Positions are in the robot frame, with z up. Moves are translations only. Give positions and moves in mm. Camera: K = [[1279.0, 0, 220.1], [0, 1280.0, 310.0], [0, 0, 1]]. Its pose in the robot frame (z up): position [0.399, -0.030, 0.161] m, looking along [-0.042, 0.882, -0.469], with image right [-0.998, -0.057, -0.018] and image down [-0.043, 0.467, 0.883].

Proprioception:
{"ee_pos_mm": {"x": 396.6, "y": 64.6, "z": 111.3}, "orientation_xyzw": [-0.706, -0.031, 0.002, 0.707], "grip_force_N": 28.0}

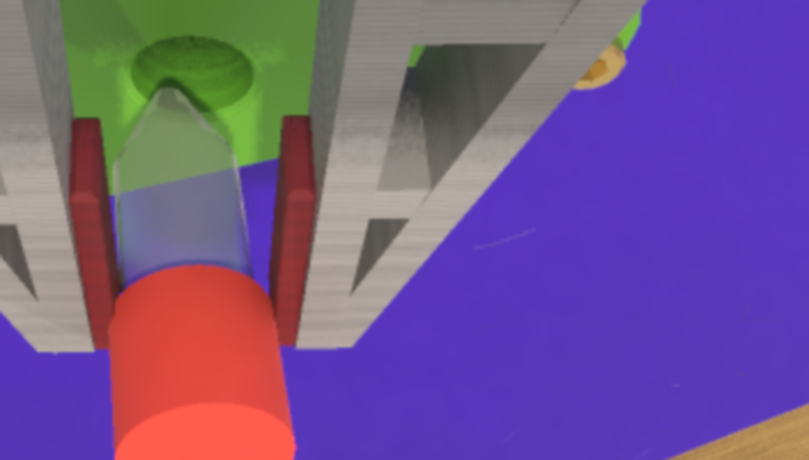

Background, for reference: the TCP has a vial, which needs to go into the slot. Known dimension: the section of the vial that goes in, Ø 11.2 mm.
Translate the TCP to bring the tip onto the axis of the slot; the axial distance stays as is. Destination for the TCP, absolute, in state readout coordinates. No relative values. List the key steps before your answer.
Now at {"x": 396.6, "y": 64.6, "z": 111.3}
Move by {"x": -2.2, "y": -0.5, "z": 0.0}
x: 396.6 - 2.2 = 394.4
y: 64.6 - 0.5 = 64.1
z: 111.3 + 0.0 = 111.3
So: {"x": 394.4, "y": 64.1, "z": 111.3}

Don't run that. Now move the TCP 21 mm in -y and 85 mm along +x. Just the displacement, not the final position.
{"x": 85.0, "y": -21.0, "z": 0.0}
